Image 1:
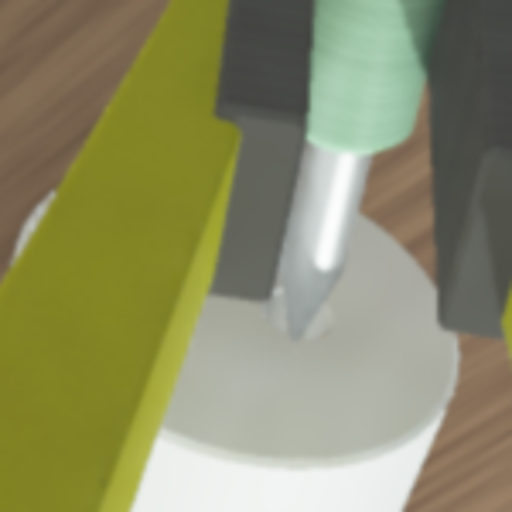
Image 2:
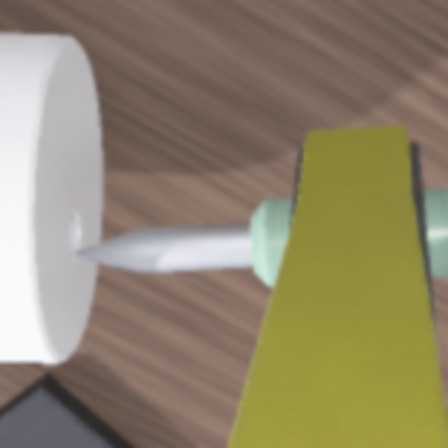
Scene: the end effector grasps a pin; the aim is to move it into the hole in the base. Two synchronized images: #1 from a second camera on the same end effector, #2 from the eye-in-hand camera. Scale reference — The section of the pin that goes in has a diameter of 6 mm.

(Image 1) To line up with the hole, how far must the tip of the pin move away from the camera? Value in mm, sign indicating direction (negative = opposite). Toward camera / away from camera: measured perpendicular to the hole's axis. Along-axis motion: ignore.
6
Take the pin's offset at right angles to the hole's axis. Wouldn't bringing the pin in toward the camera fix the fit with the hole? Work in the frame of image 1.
No
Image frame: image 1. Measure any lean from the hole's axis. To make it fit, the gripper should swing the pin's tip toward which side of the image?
Left
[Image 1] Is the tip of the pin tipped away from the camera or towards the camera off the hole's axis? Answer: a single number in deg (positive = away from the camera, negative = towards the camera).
2
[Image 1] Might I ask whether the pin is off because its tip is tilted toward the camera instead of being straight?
No
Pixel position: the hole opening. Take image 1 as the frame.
(297, 312)
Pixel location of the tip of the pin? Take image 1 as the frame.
(294, 338)
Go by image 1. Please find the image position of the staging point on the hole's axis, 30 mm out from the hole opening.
(393, 60)
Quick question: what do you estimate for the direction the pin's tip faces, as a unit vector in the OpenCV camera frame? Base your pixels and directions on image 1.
[-0.19, 0.85, 0.50]
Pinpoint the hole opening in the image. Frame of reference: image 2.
(74, 236)
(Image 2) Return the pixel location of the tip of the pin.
(76, 254)
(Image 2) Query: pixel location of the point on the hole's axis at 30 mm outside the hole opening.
(290, 243)
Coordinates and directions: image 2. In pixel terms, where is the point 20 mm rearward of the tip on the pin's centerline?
(223, 245)
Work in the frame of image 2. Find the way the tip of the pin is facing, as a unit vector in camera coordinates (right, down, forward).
[-1.00, 0.06, 0.03]
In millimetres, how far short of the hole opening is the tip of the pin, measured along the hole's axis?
1 mm
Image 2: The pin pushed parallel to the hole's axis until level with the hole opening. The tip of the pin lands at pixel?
(66, 254)
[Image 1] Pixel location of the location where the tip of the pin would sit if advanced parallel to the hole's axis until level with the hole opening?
(290, 349)
